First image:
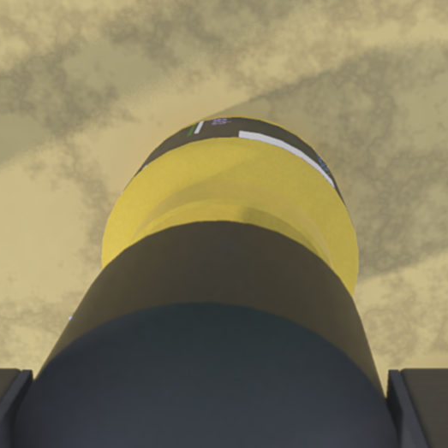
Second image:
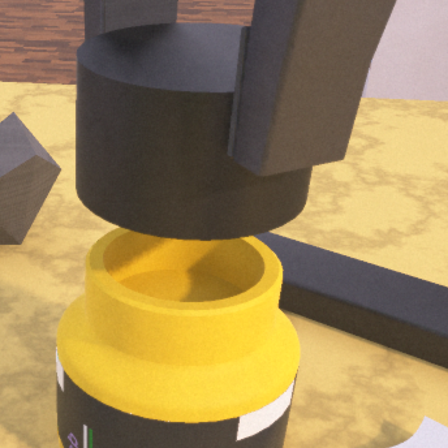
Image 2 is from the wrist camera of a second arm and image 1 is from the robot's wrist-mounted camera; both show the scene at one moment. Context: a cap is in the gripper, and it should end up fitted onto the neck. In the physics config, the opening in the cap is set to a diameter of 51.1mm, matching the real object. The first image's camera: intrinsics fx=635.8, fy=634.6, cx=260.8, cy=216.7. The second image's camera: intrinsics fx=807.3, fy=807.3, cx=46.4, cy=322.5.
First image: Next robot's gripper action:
It's lined up and straight, so slide it straight on.
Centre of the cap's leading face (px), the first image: (219, 356)
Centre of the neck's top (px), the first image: (225, 308)
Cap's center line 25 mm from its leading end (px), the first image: (209, 444)
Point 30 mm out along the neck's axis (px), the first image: (216, 388)
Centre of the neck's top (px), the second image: (182, 259)
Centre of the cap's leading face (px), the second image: (189, 188)
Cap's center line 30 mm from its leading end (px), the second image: (200, 61)
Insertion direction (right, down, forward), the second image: [0.02, 0.83, 0.55]
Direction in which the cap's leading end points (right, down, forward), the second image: [0.02, 0.83, 0.55]
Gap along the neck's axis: 19.6 mm
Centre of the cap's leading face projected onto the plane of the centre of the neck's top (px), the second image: (182, 259)
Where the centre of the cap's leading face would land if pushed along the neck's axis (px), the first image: (225, 308)
